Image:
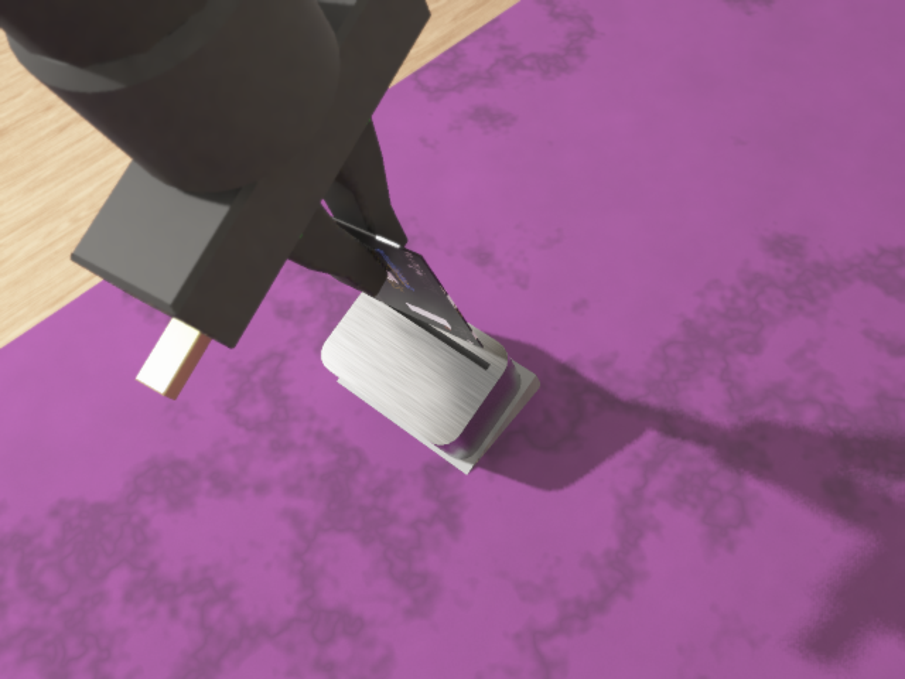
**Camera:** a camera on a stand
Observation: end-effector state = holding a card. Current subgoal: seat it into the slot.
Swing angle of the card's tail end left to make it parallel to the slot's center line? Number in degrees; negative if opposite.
-0.9

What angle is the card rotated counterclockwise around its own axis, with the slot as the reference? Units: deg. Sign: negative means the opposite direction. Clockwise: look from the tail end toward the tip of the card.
7.4

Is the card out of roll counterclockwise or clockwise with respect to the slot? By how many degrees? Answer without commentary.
counterclockwise, 7.4°

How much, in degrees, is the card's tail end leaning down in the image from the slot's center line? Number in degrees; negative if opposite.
-1.4

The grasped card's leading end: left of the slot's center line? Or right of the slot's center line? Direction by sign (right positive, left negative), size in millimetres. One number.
-0.5
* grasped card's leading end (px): (424, 320)
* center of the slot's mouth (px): (433, 331)
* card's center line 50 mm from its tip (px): (383, 270)
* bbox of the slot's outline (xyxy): [379, 294, 490, 370]
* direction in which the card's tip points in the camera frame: [0.24, 0.31, 0.92]
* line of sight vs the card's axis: 25.6°
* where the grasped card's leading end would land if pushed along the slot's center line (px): (432, 330)
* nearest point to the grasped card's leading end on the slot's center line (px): (425, 321)
